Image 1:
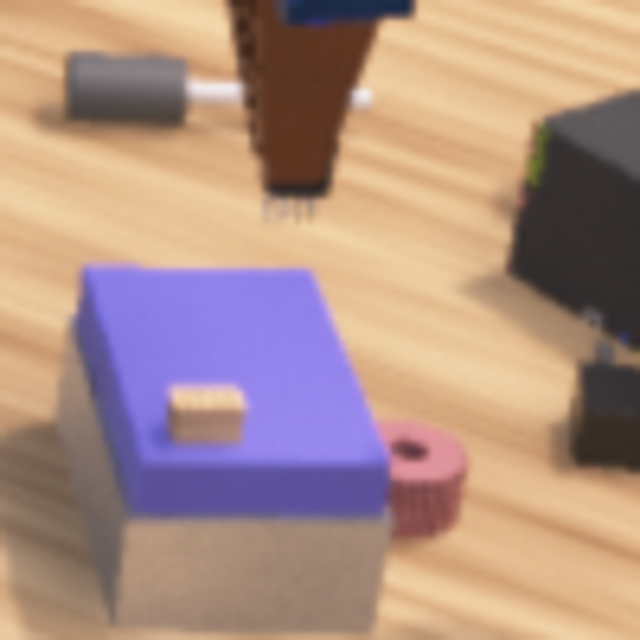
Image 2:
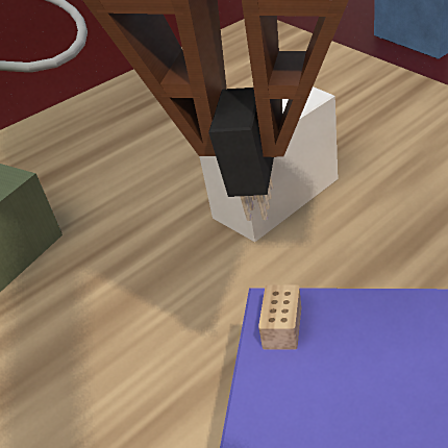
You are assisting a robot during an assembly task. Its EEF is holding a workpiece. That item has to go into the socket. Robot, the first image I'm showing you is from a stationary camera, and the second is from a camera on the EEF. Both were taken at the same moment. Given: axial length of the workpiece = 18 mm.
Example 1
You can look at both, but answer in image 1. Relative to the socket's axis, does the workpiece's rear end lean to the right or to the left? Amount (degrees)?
3° right

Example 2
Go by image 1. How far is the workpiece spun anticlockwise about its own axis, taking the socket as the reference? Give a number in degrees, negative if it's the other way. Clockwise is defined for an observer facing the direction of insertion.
0

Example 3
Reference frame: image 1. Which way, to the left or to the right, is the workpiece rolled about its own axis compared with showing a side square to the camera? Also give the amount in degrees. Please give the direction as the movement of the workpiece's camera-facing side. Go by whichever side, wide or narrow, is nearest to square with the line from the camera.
Unclear from this view: probably between 18° left and 41° right. I'd look again from closer, or from another side.

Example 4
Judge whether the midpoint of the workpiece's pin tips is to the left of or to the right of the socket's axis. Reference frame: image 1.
right

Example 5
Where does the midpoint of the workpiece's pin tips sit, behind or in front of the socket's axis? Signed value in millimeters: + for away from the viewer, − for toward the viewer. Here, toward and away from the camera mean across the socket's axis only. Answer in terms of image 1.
3.5

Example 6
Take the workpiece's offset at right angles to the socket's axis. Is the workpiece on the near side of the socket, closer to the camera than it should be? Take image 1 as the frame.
No

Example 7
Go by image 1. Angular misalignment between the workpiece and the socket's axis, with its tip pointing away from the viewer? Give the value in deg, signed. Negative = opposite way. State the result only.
4

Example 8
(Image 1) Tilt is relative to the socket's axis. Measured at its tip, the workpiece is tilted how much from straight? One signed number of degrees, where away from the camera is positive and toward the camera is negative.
+4°

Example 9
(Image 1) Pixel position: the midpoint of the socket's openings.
(208, 399)

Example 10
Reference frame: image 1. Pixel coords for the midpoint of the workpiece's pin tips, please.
(287, 218)

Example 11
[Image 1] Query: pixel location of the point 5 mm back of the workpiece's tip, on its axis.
(292, 193)

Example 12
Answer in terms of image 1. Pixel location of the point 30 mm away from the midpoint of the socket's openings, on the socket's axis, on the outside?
(229, 250)

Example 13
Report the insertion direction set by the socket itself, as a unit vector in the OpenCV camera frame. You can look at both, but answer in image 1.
[-0.07, 0.86, 0.50]

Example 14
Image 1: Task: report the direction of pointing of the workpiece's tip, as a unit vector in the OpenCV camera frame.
[-0.10, 0.82, 0.57]

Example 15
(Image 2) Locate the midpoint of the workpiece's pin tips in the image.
(260, 203)

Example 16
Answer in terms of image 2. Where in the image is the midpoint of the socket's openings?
(279, 306)

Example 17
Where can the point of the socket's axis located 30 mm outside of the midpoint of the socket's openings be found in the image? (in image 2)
(264, 195)

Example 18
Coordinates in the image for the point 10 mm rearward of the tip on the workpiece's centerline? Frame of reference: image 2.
(247, 153)

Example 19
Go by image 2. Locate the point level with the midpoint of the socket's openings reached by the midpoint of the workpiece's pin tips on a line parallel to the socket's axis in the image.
(279, 341)

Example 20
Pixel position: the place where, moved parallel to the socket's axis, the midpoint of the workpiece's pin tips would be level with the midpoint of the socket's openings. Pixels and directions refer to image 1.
(260, 397)
